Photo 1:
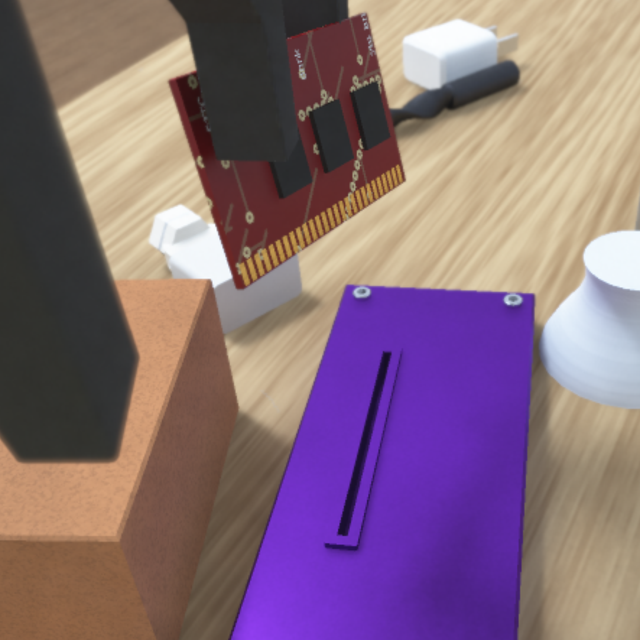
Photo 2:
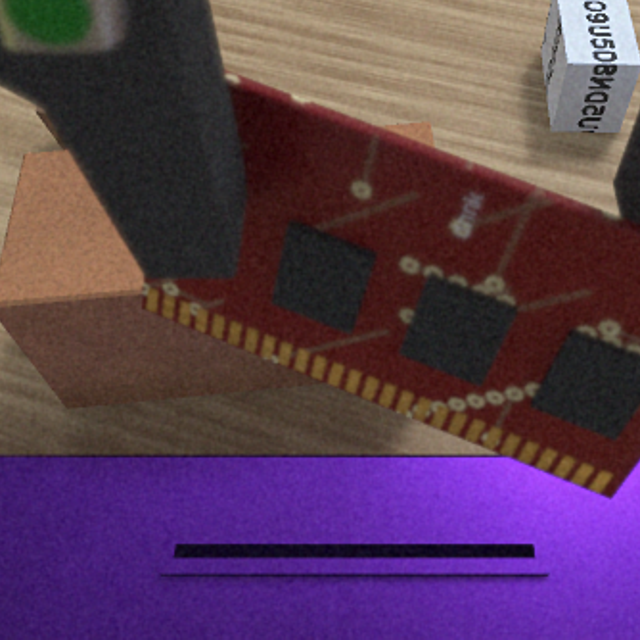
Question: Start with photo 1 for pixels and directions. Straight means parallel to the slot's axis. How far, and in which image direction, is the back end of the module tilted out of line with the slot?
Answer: 9° to the left

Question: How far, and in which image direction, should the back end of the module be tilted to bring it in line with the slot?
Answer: 9° to the right

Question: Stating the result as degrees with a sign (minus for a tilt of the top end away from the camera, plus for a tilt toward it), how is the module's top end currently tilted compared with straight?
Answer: -16°

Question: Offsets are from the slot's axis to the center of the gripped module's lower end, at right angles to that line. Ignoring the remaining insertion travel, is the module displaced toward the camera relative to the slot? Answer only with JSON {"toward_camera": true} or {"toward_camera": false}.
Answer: {"toward_camera": false}

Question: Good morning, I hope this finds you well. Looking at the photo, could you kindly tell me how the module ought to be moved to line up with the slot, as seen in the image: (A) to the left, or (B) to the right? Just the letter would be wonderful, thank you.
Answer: B
